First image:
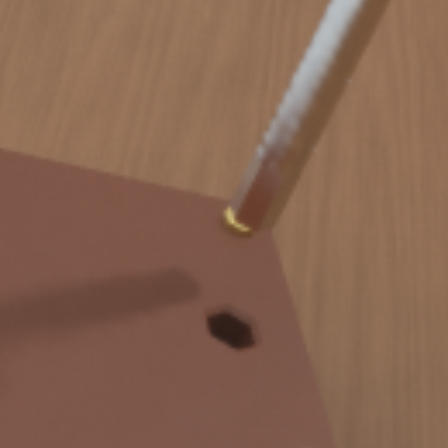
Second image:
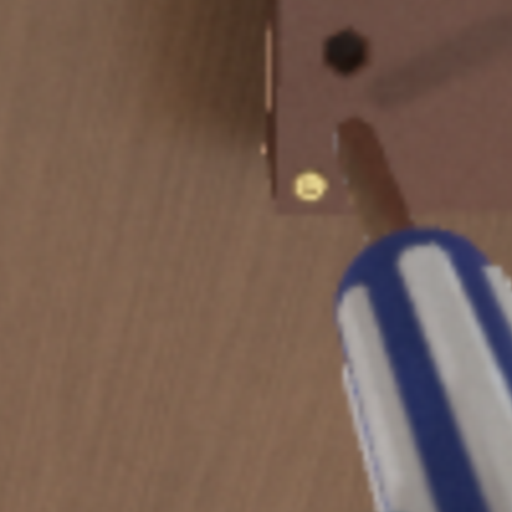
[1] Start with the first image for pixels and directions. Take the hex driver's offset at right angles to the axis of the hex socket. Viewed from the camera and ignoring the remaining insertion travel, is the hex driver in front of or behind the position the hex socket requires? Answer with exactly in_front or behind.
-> behind

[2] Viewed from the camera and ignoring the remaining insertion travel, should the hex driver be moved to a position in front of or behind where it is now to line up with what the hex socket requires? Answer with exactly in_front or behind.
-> in_front

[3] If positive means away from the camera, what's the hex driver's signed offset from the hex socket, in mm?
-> +8.6 mm

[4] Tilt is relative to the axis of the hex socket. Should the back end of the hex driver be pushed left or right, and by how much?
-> Right, 2.0°

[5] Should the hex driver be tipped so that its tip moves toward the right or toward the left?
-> Its tip should move toward the left.

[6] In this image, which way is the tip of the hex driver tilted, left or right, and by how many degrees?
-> Right, 2.0 degrees

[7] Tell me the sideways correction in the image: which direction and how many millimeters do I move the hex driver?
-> Right, 5.1 mm
